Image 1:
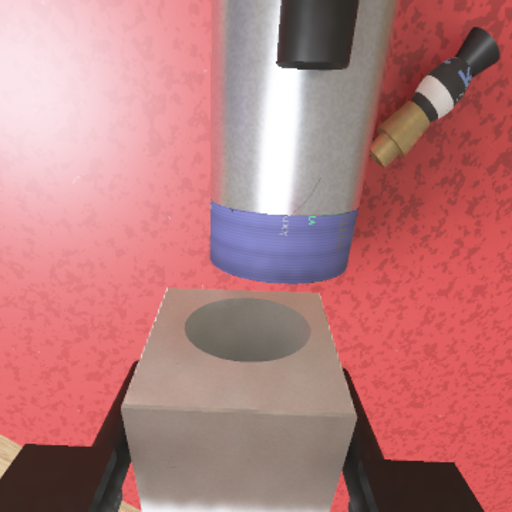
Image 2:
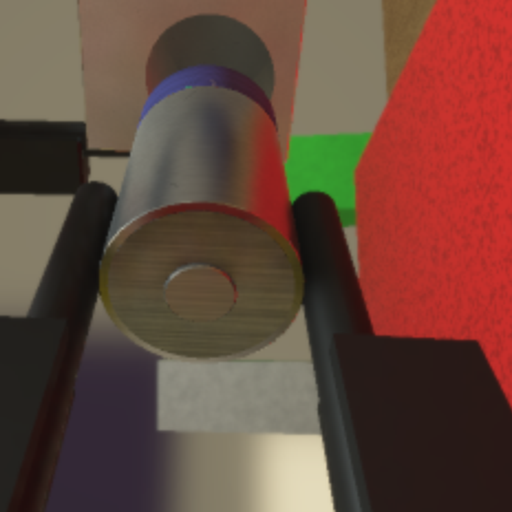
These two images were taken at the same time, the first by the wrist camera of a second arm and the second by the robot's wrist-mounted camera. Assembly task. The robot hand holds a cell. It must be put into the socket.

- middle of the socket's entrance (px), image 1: (247, 326)
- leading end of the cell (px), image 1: (277, 260)
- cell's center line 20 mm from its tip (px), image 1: (286, 168)
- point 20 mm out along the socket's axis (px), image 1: (251, 252)
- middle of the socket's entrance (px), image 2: (209, 80)
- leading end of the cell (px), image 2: (207, 131)
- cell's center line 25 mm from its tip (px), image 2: (205, 181)
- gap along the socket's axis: 18 mm
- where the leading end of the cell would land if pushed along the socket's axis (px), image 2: (213, 104)
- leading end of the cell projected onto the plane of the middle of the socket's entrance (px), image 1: (271, 324)

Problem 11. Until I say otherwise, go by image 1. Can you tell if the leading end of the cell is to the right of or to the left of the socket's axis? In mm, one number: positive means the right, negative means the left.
6

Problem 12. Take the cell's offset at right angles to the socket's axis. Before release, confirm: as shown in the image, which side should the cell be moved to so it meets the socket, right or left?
Left

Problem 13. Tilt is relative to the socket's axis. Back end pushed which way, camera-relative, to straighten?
Toward the camera.

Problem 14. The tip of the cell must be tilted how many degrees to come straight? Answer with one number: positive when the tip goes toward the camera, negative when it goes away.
-4°

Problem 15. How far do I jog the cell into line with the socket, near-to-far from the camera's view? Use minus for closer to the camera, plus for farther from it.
-2 mm

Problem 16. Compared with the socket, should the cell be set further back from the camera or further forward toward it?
Further forward

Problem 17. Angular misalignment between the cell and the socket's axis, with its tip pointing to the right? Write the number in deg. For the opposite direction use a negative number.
-1
